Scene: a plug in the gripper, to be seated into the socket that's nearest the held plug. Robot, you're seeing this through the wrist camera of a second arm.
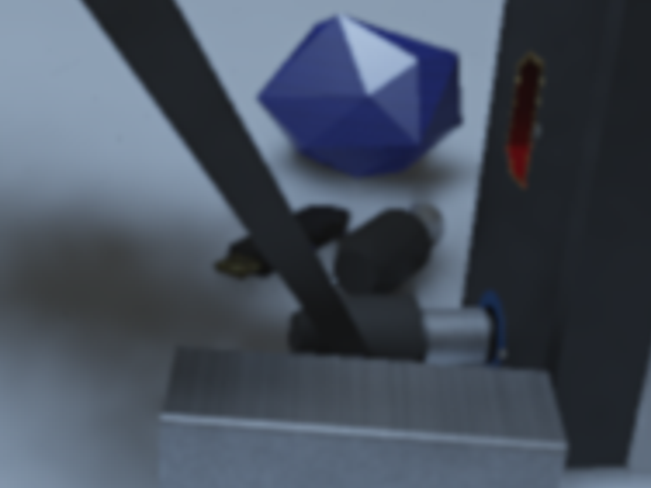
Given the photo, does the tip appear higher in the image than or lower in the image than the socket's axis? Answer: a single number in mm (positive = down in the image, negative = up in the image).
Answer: 0.5
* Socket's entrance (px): (489, 334)
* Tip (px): (487, 336)
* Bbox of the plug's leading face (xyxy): [481, 316, 494, 357]
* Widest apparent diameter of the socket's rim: 60 px
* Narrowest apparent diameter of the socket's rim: 19 px
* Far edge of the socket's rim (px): (480, 334)
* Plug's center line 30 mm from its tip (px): (324, 339)
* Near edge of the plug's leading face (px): (494, 336)
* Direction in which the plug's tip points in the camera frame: [0.99, -0.03, 0.13]

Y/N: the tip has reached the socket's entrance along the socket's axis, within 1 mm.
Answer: Yes
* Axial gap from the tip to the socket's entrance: 0.2 mm
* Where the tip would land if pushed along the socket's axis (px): (488, 336)
